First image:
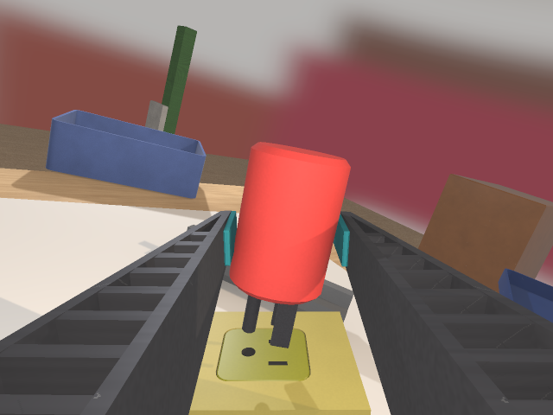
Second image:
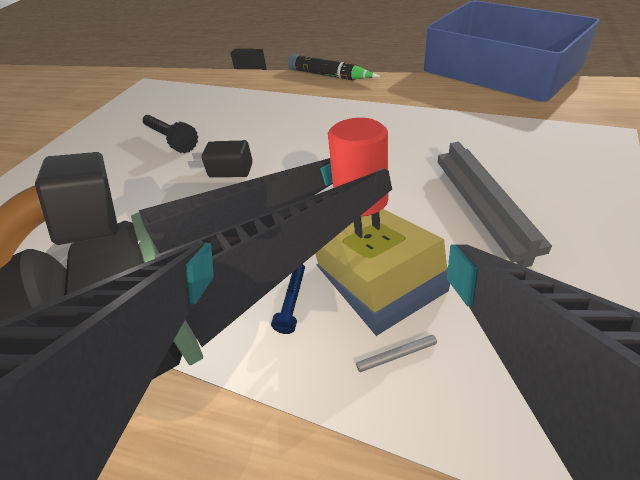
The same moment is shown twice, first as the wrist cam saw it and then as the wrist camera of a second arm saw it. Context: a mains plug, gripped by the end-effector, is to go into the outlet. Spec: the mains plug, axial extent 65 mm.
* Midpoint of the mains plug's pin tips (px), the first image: (264, 333)
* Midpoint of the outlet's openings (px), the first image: (264, 351)
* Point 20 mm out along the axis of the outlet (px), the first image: (263, 304)
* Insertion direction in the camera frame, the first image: [0.00, 0.96, 0.27]
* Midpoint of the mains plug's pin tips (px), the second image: (362, 227)
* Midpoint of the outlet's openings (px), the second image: (373, 239)
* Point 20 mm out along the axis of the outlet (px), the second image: (367, 212)
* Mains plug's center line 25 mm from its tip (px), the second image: (360, 193)
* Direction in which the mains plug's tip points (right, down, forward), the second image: [0.11, 0.77, 0.63]
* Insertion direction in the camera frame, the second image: [0.24, 0.83, 0.50]
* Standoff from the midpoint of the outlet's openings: 0.012 m
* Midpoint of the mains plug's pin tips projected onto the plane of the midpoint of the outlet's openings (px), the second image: (366, 243)
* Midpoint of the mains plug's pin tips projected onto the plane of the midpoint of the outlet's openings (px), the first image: (264, 362)

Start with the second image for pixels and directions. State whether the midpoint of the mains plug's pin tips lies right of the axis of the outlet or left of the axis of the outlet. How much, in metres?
0.005 m left

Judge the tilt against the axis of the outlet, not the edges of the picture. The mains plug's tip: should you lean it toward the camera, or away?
toward

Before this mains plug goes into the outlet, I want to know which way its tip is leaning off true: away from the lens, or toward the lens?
Away from the lens

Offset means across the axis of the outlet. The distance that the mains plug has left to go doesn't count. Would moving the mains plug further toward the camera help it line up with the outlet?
No

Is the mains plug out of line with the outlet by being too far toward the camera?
Yes

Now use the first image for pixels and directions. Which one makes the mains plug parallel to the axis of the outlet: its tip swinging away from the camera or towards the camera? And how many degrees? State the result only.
2.4° away

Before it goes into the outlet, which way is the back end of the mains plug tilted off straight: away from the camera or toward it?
The back end is tilted 2.4° away from the camera.
